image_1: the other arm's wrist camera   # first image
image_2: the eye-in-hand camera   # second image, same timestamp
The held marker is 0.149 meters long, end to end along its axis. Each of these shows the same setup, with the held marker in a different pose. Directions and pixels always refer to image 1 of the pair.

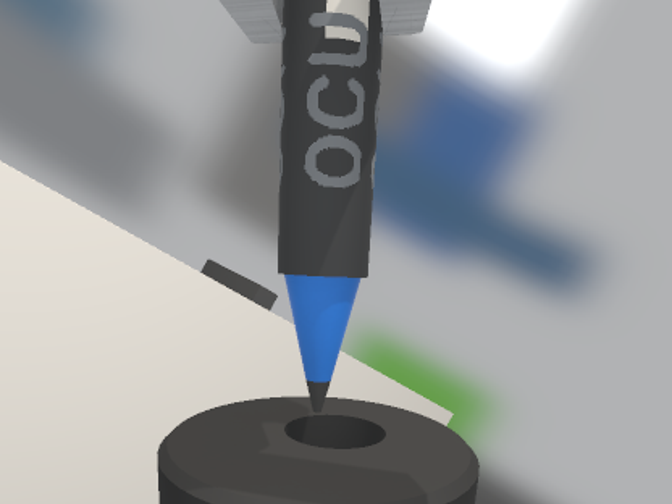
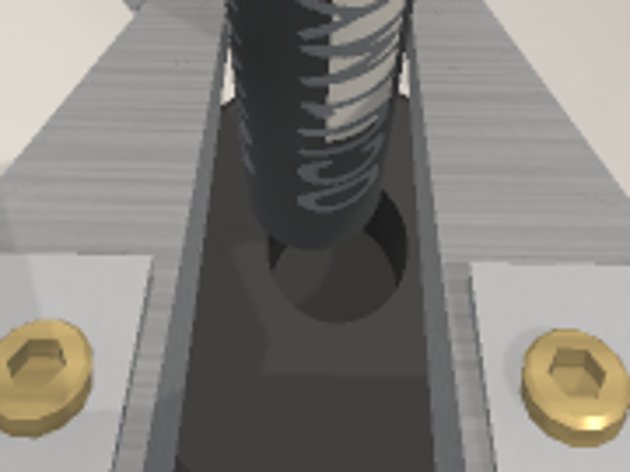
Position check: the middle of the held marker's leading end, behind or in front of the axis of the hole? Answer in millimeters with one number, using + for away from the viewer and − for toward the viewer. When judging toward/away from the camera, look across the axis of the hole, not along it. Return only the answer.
0.4
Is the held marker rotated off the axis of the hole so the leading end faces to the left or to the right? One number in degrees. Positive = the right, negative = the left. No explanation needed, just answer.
0
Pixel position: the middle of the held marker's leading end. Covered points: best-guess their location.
(317, 411)
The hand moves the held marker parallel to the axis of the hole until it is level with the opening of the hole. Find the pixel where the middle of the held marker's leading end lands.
(316, 428)

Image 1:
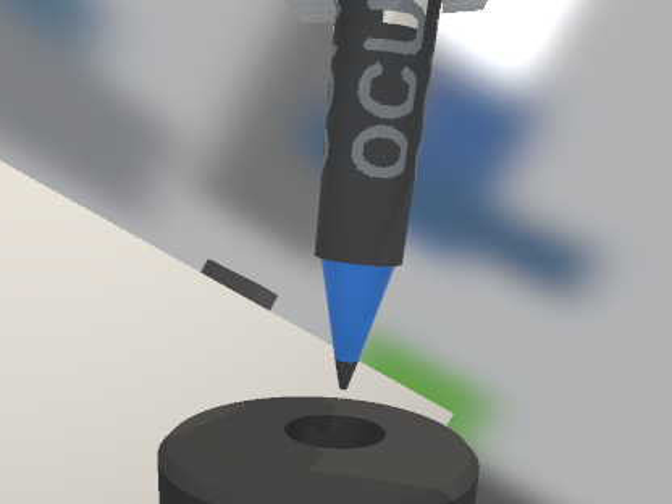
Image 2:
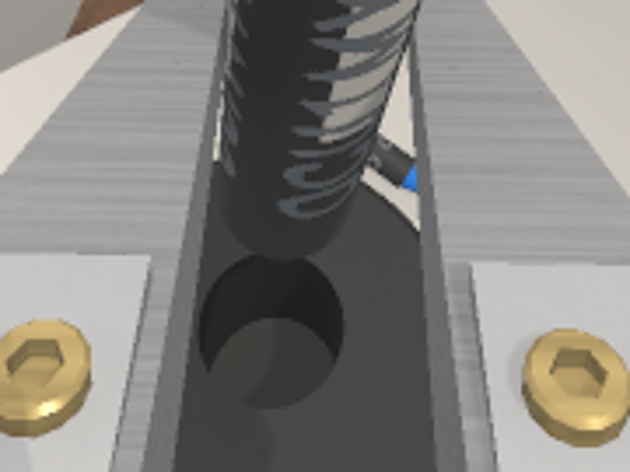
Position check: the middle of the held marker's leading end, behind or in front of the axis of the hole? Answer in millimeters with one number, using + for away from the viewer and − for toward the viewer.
6.4
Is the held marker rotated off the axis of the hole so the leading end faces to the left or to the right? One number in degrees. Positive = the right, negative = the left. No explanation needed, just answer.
-3
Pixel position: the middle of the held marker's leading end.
(343, 388)
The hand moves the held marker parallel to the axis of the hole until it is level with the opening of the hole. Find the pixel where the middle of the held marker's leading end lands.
(341, 420)

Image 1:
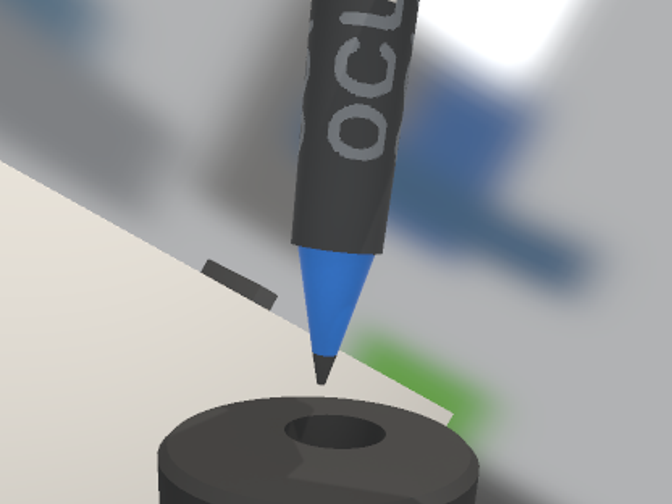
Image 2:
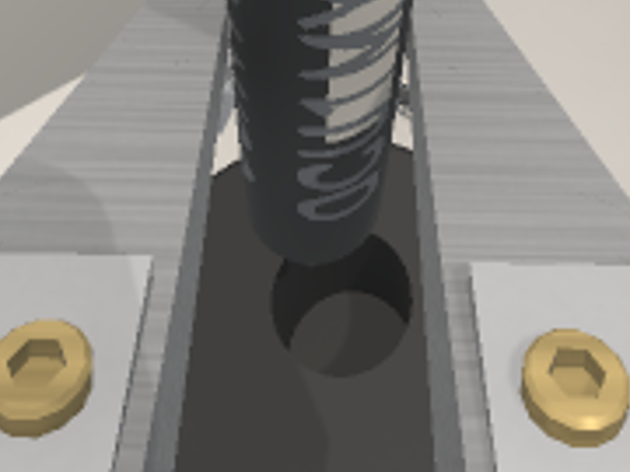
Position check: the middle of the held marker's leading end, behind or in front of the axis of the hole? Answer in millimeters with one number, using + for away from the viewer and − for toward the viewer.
2.5
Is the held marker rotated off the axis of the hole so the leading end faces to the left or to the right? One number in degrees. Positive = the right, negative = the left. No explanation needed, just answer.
-4
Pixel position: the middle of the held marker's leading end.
(321, 383)
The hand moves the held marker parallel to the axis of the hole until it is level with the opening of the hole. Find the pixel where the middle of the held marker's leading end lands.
(319, 425)

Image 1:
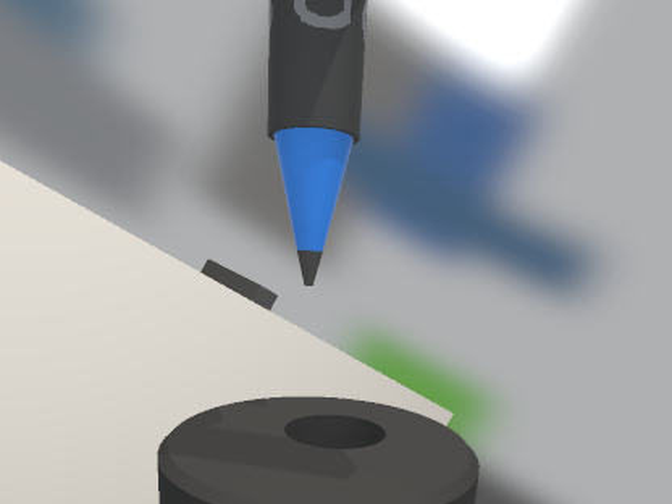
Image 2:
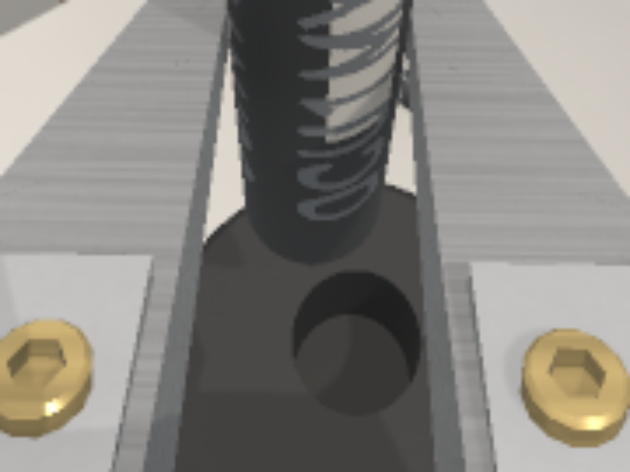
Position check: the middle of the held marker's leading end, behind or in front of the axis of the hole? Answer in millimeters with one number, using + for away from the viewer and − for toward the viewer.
4.6
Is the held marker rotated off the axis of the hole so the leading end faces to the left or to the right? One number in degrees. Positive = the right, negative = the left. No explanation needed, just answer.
0
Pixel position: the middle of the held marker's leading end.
(308, 285)
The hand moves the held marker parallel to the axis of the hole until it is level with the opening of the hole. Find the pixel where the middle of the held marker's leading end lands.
(304, 421)

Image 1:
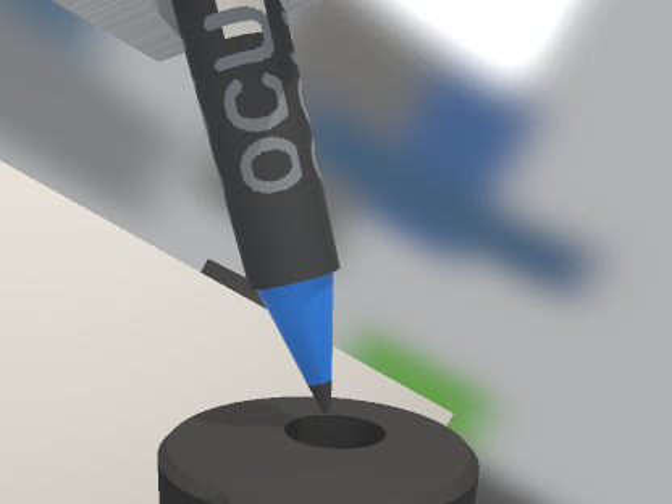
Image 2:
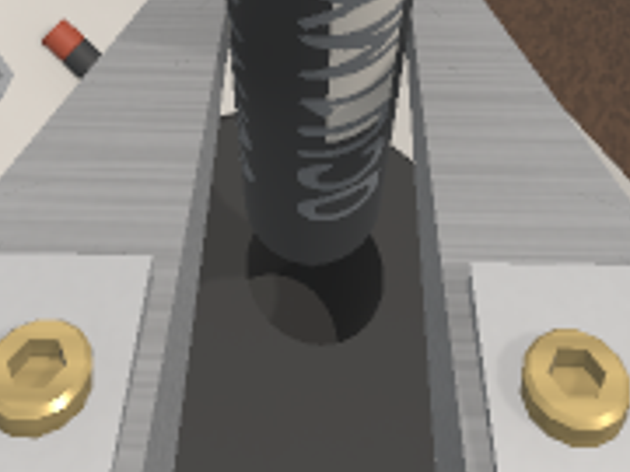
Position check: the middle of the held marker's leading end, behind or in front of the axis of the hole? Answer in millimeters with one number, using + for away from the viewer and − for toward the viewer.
-0.4
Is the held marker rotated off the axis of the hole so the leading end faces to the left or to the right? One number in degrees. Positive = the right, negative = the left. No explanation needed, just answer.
15
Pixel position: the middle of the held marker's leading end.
(326, 411)
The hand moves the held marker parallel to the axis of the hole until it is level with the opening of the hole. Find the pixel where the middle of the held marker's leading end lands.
(325, 430)

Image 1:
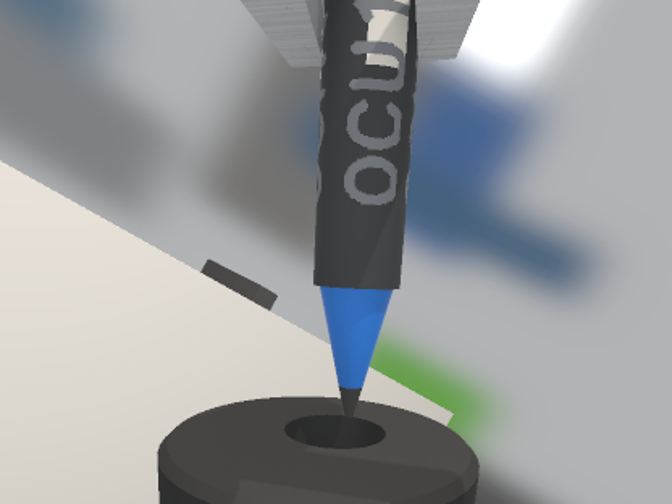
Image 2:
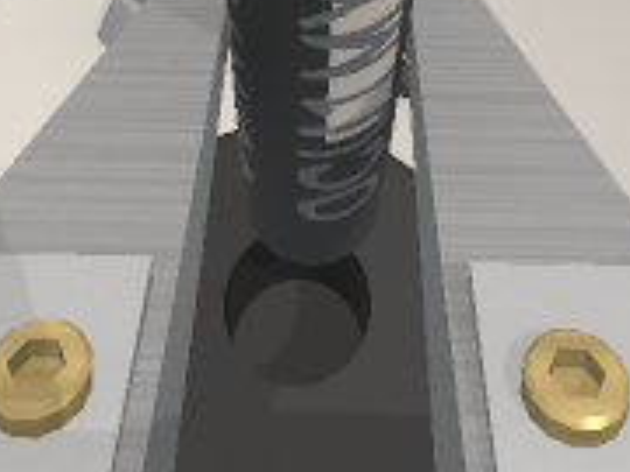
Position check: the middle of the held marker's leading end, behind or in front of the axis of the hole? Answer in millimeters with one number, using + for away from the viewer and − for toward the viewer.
4.3
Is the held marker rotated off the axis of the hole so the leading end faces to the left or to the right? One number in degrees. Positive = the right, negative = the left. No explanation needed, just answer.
0
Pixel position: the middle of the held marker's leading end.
(348, 416)
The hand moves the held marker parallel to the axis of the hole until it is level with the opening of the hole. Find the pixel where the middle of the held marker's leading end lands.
(348, 423)
